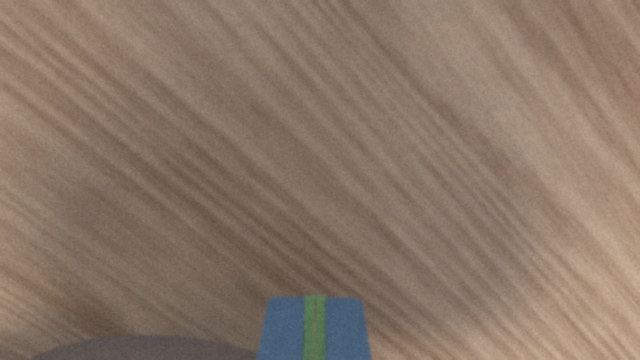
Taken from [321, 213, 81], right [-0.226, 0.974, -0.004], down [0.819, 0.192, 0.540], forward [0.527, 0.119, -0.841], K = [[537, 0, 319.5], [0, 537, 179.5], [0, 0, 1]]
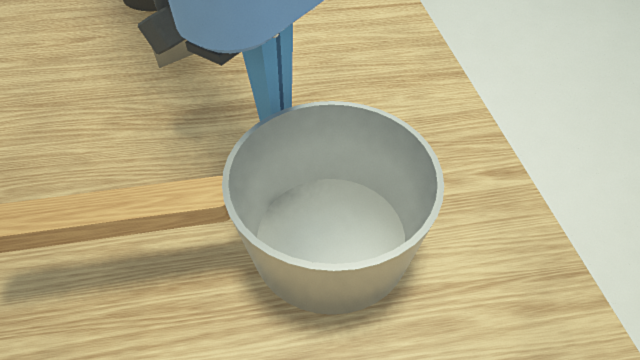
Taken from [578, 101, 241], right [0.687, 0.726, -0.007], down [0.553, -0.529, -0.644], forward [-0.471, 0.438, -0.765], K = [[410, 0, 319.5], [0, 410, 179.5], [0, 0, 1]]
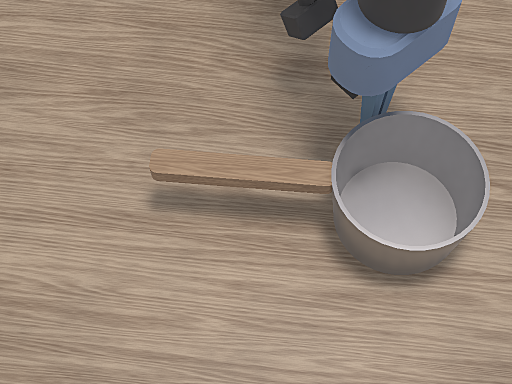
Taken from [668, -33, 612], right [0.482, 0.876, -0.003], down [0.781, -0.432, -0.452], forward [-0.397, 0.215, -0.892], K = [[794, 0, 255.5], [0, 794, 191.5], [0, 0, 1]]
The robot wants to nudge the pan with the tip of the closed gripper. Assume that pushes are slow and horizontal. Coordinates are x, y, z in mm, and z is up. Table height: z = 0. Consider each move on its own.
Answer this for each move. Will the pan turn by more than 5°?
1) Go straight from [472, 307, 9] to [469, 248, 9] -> No.
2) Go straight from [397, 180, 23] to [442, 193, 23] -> No.
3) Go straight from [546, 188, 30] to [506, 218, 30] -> Yes.
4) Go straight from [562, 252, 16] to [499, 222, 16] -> No.
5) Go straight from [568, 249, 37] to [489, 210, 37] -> No.
